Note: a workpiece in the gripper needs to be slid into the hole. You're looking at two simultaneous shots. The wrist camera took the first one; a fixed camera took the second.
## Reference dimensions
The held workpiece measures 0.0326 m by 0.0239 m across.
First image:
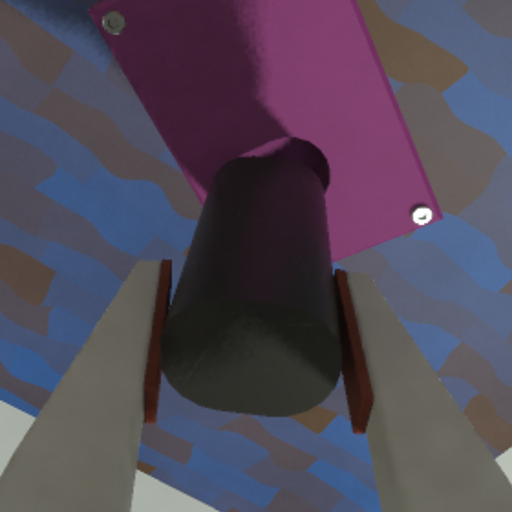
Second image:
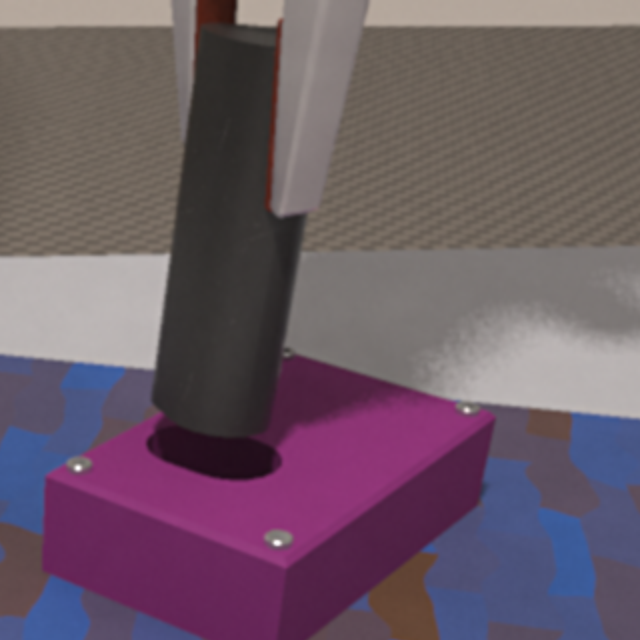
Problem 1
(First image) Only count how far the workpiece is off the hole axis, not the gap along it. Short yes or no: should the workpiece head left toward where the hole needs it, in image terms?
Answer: No
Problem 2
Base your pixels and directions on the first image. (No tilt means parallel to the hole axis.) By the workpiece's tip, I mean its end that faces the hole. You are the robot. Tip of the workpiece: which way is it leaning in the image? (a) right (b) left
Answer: a
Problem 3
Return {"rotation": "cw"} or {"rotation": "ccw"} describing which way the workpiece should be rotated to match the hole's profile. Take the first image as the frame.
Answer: {"rotation": "ccw"}
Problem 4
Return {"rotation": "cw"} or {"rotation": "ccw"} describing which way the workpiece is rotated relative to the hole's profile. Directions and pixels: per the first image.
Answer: {"rotation": "cw"}
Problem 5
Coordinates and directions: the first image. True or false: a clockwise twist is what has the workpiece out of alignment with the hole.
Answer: True
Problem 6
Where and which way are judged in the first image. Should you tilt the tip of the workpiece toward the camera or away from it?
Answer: toward
